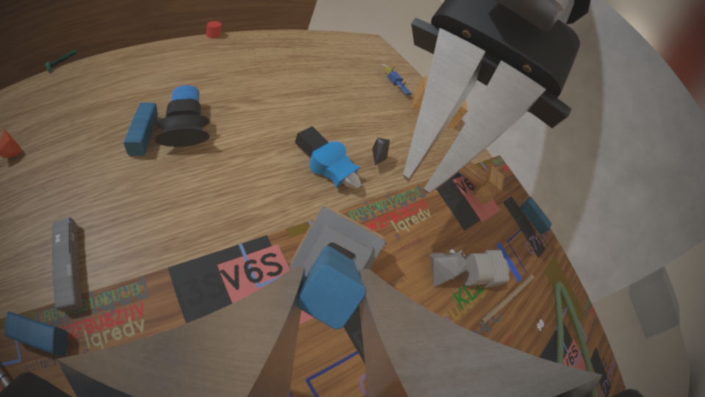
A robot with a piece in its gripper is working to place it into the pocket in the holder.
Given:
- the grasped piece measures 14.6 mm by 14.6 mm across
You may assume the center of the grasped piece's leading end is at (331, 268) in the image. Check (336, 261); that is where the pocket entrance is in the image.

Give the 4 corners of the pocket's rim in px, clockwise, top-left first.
(330, 240), (358, 255), (342, 282), (314, 267)
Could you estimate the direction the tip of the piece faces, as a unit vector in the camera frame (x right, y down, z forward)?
[-0.05, 0.05, 1.00]
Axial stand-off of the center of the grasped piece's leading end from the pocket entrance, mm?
Unclear from nearly end-on: roughly 17 to 32 mm. A side view would settle it.
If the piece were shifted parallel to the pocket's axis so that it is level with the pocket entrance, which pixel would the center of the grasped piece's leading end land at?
(332, 256)
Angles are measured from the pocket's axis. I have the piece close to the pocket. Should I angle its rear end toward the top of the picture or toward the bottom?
Bottom
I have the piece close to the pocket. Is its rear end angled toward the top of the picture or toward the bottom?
Top
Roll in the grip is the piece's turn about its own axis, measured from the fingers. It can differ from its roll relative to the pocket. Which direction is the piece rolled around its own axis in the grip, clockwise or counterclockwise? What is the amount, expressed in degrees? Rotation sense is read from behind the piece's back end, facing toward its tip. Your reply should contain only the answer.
31° clockwise
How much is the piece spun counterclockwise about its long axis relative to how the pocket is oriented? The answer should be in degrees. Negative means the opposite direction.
-4
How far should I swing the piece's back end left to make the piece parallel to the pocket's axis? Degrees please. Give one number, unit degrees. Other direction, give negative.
0
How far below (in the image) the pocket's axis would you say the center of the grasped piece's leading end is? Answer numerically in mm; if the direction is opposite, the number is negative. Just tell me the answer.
-3
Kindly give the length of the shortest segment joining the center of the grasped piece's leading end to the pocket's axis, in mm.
3
